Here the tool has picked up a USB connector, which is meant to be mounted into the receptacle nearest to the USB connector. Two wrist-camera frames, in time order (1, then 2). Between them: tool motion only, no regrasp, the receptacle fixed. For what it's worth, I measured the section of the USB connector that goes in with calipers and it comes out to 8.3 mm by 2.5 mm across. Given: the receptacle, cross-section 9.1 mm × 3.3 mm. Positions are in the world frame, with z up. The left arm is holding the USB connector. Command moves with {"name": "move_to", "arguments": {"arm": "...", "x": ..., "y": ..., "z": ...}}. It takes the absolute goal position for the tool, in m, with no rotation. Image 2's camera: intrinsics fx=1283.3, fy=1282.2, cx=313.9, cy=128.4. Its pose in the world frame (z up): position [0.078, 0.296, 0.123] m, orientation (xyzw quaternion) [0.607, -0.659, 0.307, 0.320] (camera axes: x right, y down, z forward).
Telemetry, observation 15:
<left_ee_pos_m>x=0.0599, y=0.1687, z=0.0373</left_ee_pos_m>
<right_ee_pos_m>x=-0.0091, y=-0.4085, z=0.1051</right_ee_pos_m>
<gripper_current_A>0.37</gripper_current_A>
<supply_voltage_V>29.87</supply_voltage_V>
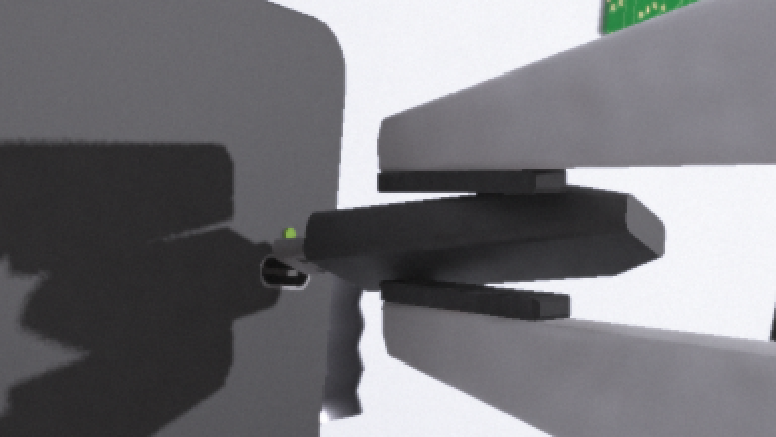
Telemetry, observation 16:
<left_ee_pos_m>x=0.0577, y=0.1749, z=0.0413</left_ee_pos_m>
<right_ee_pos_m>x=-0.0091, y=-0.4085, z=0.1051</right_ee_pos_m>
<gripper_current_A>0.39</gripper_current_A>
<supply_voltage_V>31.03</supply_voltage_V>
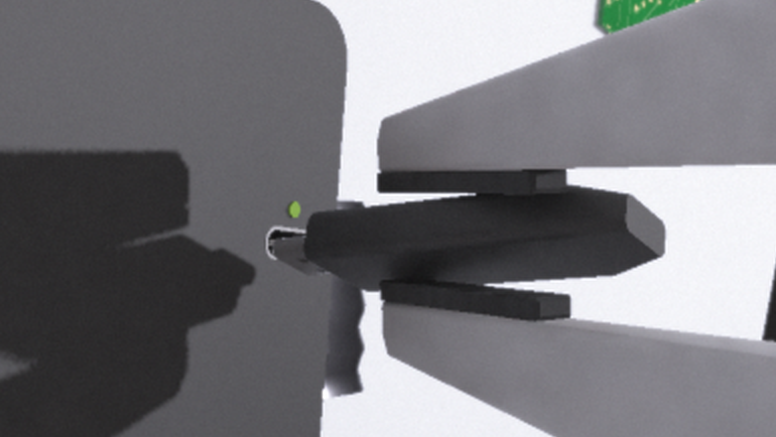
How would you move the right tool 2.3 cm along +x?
{"name": "move_to", "arguments": {"arm": "right", "x": 0.0139, "y": -0.4085, "z": 0.1051}}
